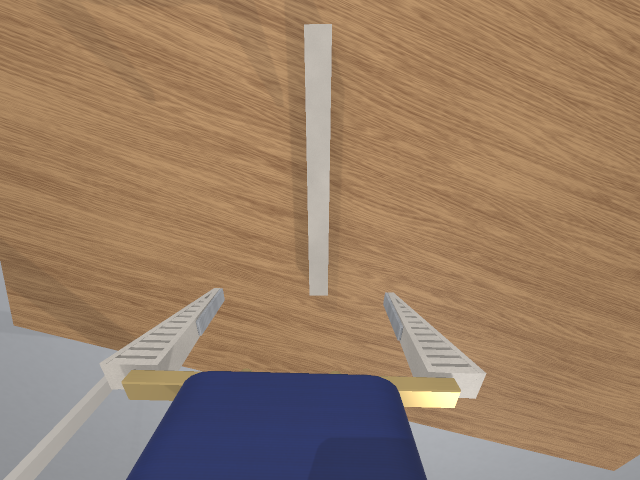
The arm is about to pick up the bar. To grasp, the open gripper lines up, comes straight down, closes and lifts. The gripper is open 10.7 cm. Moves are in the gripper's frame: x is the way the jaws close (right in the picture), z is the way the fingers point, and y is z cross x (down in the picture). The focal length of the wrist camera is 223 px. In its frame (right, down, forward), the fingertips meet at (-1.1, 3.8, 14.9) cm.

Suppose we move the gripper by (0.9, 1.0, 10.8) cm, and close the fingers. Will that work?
Yes

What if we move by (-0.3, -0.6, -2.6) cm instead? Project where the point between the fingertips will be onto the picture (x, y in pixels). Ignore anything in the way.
(294, 315)

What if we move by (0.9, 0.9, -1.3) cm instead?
(316, 321)

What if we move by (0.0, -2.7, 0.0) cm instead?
(303, 260)

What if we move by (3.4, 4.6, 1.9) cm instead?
(347, 329)

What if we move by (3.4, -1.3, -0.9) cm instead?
(358, 288)

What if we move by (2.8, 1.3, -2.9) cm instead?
(349, 346)

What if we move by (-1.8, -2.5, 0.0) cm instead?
(275, 262)

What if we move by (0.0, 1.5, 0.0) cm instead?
(304, 313)
